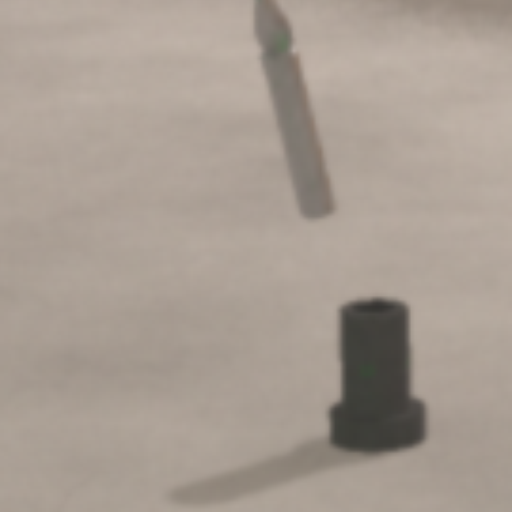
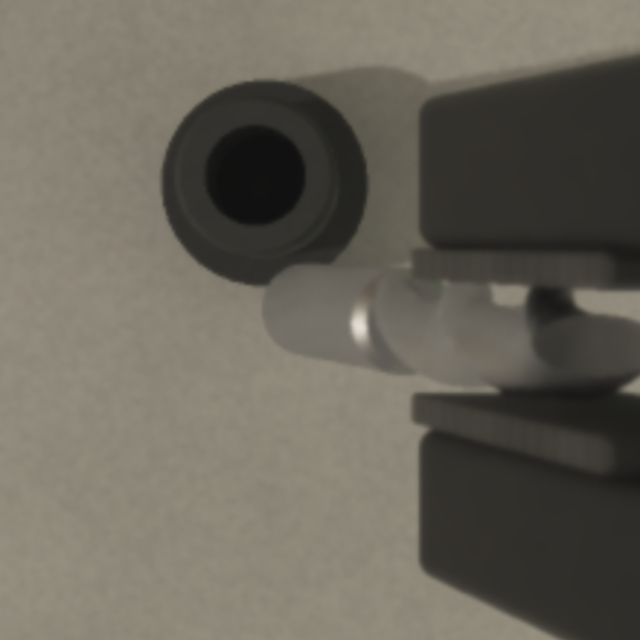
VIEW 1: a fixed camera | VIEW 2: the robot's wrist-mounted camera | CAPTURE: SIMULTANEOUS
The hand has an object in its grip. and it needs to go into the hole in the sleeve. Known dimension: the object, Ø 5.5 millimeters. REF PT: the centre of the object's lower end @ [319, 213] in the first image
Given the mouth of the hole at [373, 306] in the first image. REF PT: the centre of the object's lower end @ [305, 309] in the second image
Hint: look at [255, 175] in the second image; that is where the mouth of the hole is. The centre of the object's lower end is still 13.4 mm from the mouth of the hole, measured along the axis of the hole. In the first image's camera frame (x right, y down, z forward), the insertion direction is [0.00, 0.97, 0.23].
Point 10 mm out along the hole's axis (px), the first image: [371, 242]
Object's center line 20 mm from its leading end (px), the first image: [288, 90]
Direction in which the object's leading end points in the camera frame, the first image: [0.17, 0.92, 0.36]
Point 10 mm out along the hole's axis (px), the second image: [248, 169]
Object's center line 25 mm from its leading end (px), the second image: [400, 320]
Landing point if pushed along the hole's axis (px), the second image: [310, 306]
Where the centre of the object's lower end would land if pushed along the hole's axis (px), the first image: [322, 299]
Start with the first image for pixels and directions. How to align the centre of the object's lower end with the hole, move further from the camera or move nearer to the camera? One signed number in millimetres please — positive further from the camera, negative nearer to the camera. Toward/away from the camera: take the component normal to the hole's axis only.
-5.2
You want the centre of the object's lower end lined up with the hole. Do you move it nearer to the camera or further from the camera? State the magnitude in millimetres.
Nearer, 5.2 mm
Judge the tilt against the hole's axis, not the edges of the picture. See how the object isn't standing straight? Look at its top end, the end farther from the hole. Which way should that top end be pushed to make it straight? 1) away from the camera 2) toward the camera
1
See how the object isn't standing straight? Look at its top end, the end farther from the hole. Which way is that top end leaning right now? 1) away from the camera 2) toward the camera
2
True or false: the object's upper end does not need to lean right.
false
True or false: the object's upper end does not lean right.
true
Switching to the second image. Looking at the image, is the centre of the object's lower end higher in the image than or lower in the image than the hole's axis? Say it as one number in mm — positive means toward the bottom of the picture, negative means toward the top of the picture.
8.5
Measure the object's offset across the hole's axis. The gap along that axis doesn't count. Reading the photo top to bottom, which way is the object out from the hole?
Toward the bottom
